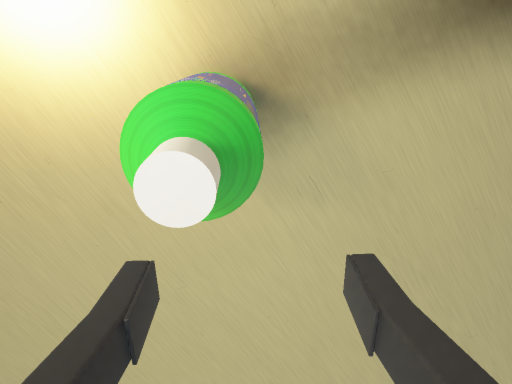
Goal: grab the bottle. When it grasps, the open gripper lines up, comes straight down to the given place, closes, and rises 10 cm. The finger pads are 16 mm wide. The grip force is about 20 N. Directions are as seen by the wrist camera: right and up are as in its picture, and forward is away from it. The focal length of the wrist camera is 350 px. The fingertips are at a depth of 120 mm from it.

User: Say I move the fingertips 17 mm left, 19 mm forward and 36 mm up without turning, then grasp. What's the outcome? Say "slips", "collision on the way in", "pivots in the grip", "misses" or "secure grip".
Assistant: secure grip
